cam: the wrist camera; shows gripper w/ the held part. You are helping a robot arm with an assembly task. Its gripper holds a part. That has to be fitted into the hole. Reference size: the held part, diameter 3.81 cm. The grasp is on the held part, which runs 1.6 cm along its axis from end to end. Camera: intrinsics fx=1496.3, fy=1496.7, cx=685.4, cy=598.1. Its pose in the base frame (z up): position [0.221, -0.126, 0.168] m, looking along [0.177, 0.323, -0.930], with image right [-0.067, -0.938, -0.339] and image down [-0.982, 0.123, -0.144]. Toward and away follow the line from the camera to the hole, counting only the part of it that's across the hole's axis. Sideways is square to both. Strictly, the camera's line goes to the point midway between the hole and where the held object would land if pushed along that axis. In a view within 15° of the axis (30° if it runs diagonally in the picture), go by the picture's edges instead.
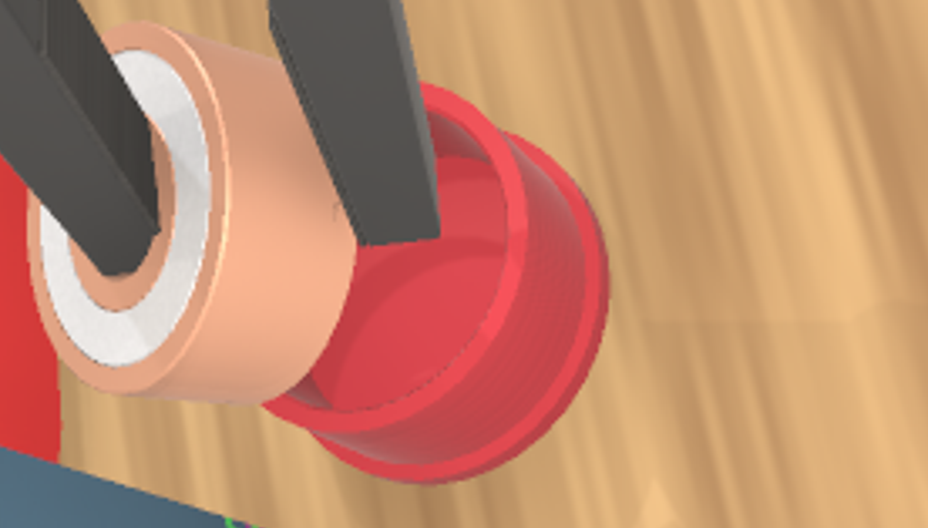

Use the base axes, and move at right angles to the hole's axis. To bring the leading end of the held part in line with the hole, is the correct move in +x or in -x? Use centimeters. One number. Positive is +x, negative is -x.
0.22
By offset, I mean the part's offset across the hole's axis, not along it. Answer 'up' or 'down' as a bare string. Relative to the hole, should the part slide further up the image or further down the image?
up
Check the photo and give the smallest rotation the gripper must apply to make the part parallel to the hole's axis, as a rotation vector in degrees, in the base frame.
[20, 8, 0]
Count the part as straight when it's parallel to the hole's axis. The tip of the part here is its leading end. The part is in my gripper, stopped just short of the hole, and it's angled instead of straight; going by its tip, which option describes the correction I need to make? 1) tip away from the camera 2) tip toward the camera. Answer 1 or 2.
1
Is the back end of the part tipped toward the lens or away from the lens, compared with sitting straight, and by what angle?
Away from the lens, 11°
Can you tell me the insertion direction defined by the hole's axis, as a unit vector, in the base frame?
[0.00, 0.00, -1.00]
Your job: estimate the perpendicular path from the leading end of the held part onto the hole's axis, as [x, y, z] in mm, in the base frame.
[2.2, -5.3, 0.0]
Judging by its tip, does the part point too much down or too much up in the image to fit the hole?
up
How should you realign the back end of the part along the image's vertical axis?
Tilt it up
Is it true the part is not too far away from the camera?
No
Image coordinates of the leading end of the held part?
[248, 234]
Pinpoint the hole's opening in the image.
[361, 253]
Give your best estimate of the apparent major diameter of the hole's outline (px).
319 px
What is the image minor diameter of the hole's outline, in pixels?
259 px
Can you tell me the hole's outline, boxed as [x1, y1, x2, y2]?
[227, 102, 504, 407]
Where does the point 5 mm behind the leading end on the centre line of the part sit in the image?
[209, 227]
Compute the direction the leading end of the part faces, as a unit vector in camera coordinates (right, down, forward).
[0.62, -0.03, 0.78]
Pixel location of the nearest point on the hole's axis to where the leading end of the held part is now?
[288, 205]
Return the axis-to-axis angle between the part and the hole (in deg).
21°
